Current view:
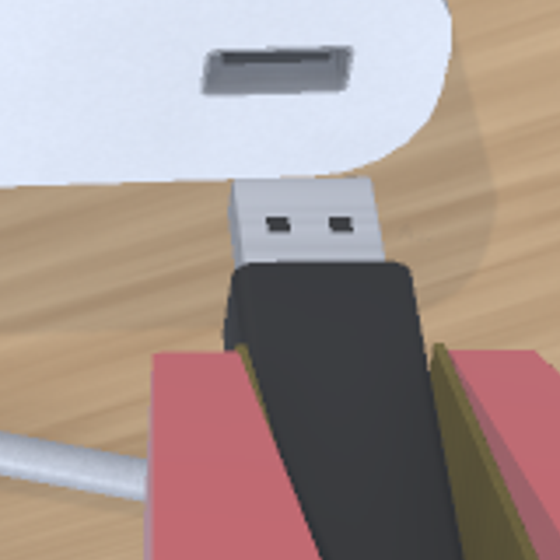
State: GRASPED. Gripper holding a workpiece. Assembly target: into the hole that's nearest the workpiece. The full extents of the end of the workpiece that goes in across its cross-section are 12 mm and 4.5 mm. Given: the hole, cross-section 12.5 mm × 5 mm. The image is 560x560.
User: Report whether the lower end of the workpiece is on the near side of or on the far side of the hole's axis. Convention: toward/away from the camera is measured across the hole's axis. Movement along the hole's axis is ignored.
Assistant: Far side
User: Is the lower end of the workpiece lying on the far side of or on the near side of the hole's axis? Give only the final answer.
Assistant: Far side
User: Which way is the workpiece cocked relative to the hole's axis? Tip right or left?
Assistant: Right
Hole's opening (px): (277, 71)
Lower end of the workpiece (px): (298, 193)
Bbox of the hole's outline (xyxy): [204, 48, 350, 93]
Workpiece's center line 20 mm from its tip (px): (326, 372)
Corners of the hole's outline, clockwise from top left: (210, 53), (350, 48), (342, 88), (204, 93)
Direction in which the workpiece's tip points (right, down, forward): [-0.01, -0.78, 0.63]
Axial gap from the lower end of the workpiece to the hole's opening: 12.7 mm
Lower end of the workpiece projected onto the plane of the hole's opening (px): (278, 89)
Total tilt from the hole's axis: 2°
